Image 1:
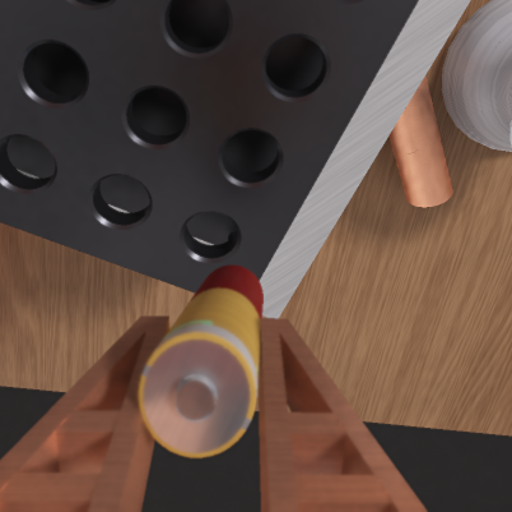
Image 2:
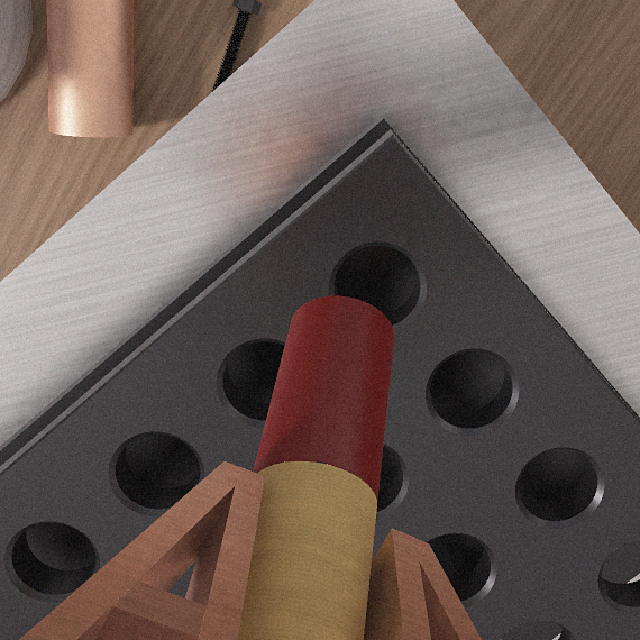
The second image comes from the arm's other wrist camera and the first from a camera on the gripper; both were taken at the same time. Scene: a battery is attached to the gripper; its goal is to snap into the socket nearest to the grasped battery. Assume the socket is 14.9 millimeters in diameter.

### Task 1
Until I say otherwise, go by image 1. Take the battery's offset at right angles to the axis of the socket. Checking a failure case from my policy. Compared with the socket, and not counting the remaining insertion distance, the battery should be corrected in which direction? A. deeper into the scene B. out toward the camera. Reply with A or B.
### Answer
A
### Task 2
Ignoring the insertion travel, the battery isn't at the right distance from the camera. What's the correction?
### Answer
Move it farther from the camera.
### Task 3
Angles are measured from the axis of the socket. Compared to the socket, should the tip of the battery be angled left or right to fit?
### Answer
Left.
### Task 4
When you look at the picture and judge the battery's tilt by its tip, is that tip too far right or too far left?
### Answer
The tip is too far right.
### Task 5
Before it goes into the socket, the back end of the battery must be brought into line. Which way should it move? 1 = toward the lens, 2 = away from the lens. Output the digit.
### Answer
2
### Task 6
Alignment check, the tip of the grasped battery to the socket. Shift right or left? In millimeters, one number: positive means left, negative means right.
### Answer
6.5
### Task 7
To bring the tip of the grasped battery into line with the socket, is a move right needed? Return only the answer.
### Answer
no
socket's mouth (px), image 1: (210, 237)
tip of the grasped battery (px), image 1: (231, 297)
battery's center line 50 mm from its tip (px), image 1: (196, 395)
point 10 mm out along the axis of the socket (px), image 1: (207, 259)
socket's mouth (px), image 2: (377, 289)
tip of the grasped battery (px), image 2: (342, 331)
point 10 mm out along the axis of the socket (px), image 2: (381, 309)
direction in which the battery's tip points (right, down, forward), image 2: [0.09, -0.62, 0.78]
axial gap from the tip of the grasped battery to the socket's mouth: 24.5 mm
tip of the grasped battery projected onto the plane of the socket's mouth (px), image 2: (341, 276)
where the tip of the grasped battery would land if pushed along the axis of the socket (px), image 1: (234, 235)
